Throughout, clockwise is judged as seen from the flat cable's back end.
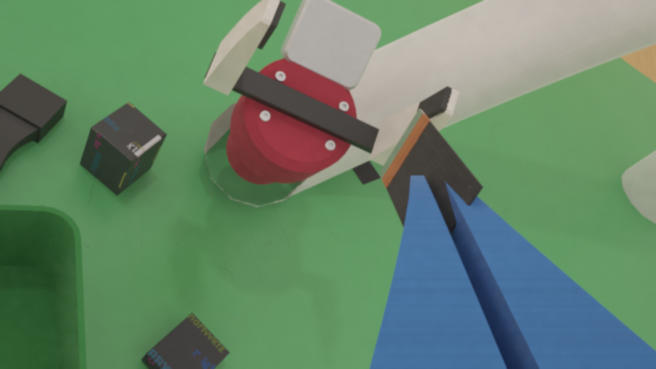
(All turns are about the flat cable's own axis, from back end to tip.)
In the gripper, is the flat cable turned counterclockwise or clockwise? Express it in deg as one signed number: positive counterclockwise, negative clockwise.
-29

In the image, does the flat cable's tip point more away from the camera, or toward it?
Away
